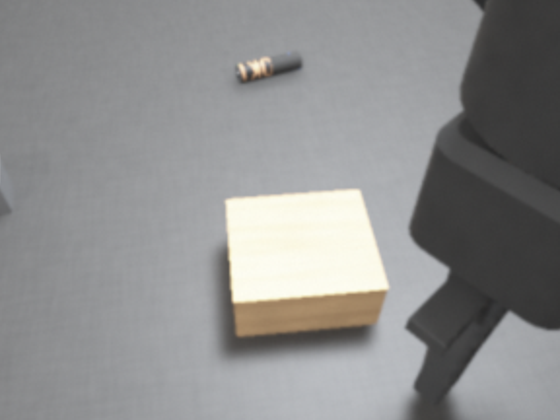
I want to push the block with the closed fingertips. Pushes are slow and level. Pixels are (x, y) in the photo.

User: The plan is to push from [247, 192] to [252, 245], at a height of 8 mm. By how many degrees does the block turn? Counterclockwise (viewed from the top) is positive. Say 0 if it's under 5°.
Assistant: 20
